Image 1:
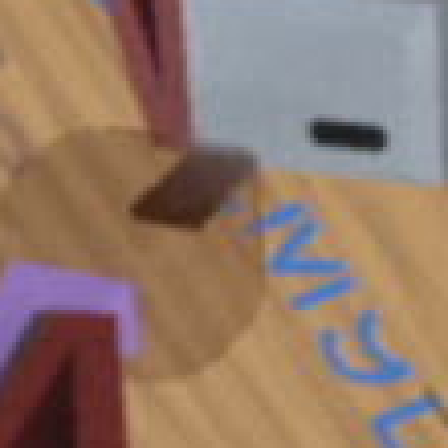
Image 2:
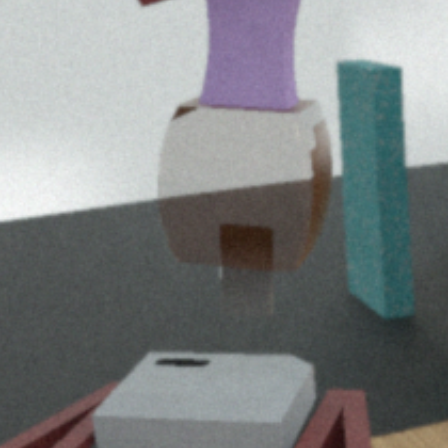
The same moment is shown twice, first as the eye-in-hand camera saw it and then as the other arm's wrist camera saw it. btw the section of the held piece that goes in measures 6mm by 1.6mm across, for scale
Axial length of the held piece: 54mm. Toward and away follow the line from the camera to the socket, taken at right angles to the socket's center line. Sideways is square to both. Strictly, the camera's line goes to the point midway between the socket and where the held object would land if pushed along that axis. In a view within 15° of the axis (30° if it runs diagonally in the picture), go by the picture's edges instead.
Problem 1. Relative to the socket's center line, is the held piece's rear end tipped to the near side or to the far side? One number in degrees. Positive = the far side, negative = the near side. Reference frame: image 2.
-2

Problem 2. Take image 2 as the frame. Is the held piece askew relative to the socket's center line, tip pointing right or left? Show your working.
Tip at (246, 313)
30 mm back along its center line: (251, 42)
If it were straight, that would be at (228, 41)
The difference has a component of 23.2 px right
At about 9.39 px/mm, that's 23.2 / 9.39 = 2.5 mm
Its rear end leans asin(2.5 / 30) = 5° that way, so its tip points left
Answer: left

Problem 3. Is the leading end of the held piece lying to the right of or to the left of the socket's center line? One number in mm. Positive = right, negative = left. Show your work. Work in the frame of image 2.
Tip at (246, 313), socket at (182, 362)
Gap along the axis ≈ 5.9 mm
Pushed straight in, it lands at (251, 363)
Its miss has a component of 68.4 px right
Scale that way ≈ 8.68 px/mm
Offset = 68.4 / 8.68 = 7.9 mm
Answer: 7.9

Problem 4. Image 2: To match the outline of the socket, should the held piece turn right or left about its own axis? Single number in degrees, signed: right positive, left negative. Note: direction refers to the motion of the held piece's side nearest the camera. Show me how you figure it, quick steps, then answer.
Across its tip, its midline runs from (221, 311) to (272, 316)
Matched to the socket, that would run from (221, 311) to (272, 316)
So it's rolled about 0°
Answer: 0

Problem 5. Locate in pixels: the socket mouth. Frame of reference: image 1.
(347, 135)

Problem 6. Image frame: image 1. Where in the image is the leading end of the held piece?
(224, 160)

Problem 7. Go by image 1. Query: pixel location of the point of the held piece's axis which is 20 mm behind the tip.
(99, 281)

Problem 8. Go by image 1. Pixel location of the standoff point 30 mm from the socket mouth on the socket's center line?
(207, 327)

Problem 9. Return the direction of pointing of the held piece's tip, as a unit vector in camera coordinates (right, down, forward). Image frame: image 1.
[0.29, -0.37, 0.88]

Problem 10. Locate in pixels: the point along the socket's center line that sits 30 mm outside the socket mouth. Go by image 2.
(158, 99)

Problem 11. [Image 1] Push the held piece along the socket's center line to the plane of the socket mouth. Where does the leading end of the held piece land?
(250, 128)
